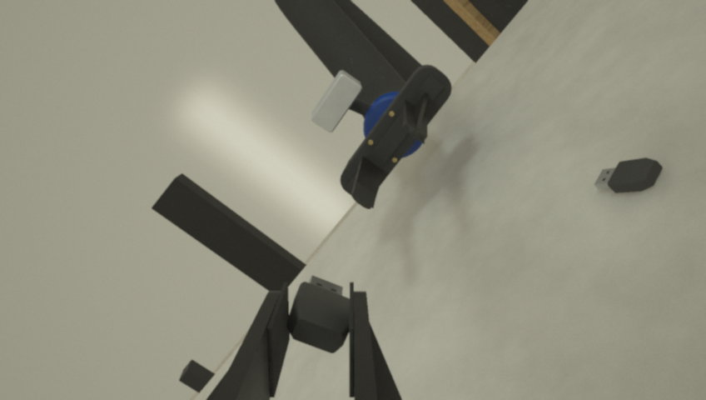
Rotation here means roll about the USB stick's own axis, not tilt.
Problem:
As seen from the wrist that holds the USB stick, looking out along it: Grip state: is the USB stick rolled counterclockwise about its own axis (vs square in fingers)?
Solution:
No
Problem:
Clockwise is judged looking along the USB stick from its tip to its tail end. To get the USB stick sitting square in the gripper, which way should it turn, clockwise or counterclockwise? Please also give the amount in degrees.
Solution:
Clockwise, 22.3 deg
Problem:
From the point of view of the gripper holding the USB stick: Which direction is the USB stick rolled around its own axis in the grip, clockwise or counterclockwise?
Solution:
Clockwise
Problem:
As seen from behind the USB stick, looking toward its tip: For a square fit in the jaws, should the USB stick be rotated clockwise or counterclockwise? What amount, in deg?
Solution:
Counterclockwise, 22.3 deg
